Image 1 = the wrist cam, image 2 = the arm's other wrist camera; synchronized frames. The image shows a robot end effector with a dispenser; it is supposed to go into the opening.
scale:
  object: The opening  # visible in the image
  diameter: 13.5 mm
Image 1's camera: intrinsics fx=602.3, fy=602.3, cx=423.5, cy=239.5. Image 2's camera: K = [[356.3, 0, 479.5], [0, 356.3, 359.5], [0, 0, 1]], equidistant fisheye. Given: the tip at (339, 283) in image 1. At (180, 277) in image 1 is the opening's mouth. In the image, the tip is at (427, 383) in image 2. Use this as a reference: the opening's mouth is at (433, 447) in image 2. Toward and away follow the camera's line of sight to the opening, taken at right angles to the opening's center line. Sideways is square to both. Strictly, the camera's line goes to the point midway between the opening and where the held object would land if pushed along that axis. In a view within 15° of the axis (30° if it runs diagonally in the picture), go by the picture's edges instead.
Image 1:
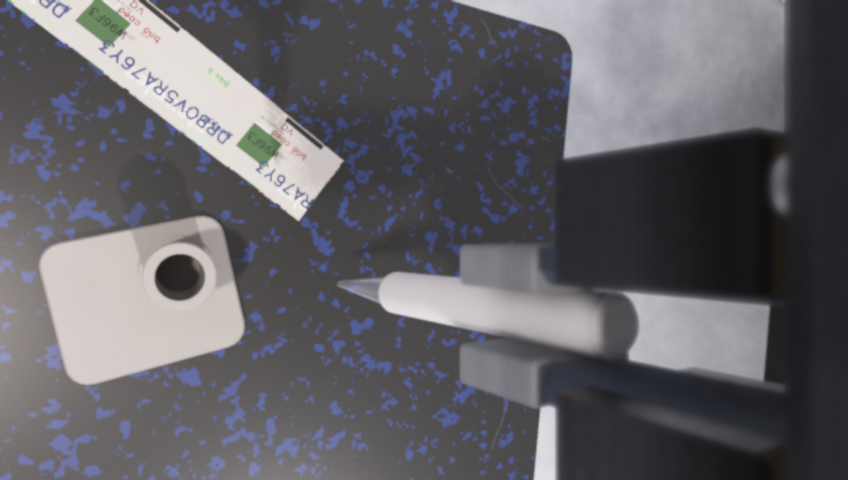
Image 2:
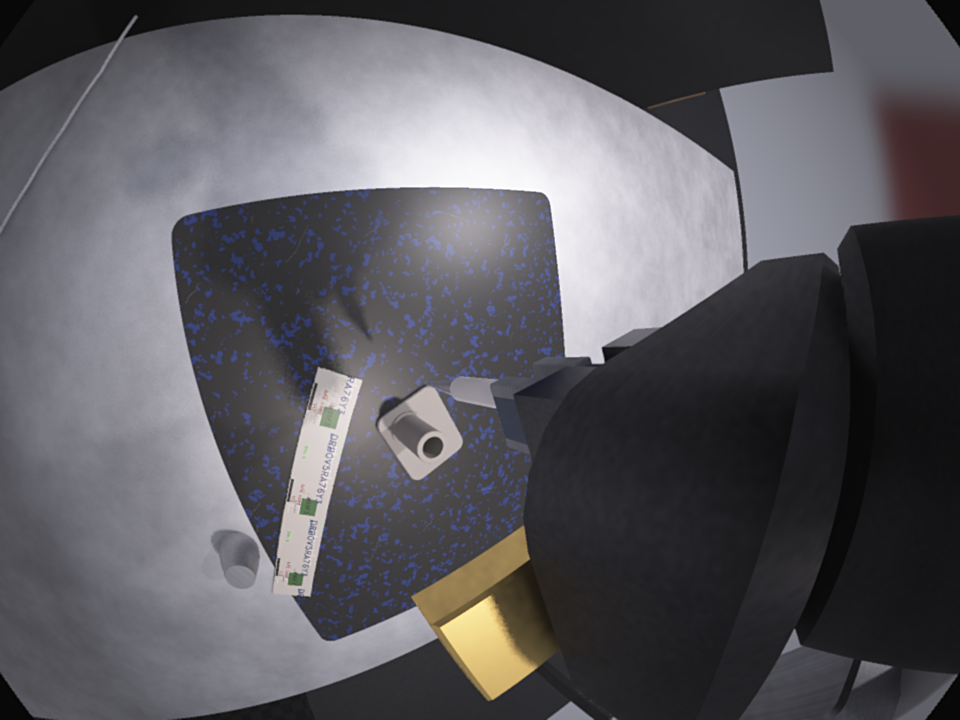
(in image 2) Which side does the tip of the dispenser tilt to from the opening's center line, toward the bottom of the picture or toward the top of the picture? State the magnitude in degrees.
5° down

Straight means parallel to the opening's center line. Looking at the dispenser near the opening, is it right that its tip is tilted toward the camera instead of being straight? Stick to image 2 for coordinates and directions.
No

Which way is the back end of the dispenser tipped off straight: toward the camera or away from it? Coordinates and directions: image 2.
The back end is tipped toward the camera.

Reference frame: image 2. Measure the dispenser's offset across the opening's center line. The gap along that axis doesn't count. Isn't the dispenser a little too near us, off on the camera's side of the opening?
Yes

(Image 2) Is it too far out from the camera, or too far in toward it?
Too far in toward the camera, 32.6 mm.
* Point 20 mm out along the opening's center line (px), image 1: (181, 281)
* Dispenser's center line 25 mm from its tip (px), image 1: (379, 289)
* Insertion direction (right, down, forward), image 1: [-0.39, 0.00, 0.92]
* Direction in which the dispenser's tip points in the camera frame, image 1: [-0.52, 0.00, 0.85]
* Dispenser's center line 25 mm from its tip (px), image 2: (450, 387)
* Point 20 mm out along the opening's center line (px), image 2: (450, 460)
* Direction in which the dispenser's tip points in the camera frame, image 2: [-0.52, 0.00, 0.85]
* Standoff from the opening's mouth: 14.7 mm
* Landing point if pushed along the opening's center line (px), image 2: (415, 378)
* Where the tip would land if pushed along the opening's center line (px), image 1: (326, 280)
